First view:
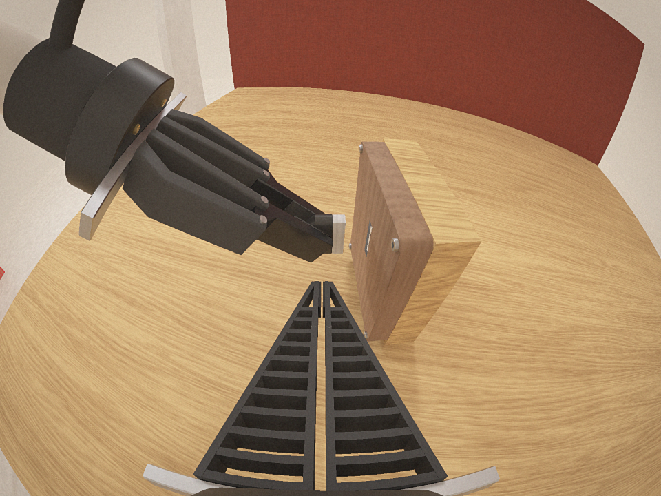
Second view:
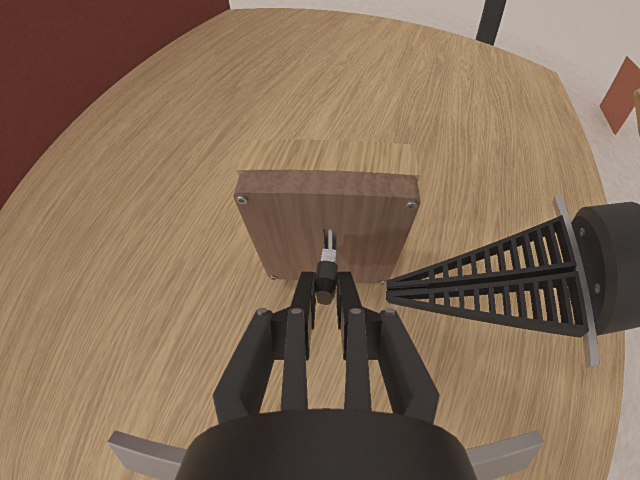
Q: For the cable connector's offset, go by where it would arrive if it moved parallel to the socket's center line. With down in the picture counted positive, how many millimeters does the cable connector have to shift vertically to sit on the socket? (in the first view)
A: 3.8 mm
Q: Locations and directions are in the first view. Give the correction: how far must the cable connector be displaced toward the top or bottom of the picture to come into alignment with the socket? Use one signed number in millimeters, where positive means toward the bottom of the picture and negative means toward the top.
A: +3.8 mm
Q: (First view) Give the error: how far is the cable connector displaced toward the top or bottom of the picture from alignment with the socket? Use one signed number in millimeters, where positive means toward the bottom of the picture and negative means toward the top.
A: -3.8 mm
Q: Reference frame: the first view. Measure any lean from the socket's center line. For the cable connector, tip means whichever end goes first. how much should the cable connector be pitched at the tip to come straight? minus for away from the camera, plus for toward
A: -3°
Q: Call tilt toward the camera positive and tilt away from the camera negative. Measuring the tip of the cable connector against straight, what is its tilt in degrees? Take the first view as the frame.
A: +3°
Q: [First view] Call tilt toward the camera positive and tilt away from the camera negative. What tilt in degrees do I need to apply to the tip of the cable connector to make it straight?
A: -3°
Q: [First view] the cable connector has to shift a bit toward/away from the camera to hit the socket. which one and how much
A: away, 4.4 mm
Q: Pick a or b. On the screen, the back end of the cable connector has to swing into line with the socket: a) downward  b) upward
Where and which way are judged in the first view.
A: a
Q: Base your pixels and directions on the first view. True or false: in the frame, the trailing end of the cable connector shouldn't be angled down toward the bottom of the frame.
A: False
